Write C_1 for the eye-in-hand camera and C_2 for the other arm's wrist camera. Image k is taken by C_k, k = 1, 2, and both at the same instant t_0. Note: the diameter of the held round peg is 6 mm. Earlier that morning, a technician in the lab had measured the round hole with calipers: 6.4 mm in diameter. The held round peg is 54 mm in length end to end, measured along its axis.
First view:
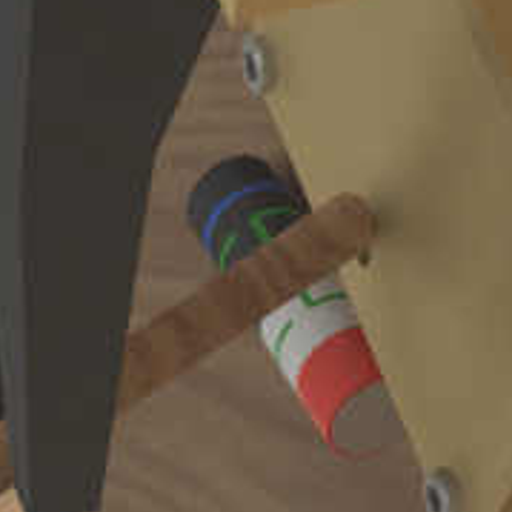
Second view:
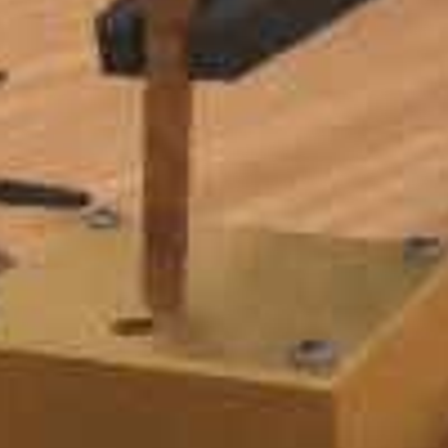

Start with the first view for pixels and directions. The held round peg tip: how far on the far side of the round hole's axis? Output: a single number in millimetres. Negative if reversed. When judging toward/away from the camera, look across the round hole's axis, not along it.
-6
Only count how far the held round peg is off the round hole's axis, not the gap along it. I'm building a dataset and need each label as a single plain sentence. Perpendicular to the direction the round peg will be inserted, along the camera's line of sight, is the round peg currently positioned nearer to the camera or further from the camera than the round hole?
It is positioned nearer to the camera.
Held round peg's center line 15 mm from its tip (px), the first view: [240, 296]
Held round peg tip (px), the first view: [364, 213]
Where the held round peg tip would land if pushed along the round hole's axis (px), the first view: [372, 211]
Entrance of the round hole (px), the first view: [356, 236]
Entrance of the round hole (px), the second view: [135, 325]
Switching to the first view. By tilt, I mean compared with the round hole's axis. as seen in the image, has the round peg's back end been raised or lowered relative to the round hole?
it's been lowered.
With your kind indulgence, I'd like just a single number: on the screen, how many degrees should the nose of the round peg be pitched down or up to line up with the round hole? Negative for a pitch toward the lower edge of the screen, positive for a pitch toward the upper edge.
-17.5°
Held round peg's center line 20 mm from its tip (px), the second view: [166, 181]
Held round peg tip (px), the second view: [163, 304]
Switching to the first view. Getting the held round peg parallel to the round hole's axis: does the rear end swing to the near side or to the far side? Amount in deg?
1.1 degrees to the near side
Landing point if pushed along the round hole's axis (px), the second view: [164, 309]
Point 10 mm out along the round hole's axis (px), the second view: [125, 256]
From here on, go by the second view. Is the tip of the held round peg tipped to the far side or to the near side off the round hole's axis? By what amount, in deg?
15.9 degrees to the far side
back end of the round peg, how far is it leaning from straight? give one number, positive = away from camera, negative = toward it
-15.9°
